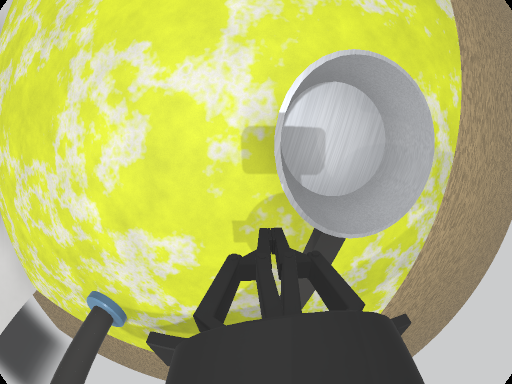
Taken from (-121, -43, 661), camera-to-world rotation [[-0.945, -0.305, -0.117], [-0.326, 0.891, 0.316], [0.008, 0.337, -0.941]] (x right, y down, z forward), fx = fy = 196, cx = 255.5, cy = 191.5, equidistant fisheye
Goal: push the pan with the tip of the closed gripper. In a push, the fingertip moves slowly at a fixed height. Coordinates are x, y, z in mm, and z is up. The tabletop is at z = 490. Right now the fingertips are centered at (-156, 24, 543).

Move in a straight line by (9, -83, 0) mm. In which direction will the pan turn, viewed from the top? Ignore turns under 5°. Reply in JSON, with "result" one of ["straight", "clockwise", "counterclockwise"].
{"result": "clockwise"}

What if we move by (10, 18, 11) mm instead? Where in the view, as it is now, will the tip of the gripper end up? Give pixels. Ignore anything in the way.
(248, 259)

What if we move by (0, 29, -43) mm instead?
(256, 235)

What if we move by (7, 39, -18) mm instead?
(245, 257)

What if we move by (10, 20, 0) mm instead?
(248, 252)

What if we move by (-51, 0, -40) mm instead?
(316, 226)

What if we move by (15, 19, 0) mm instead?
(241, 250)
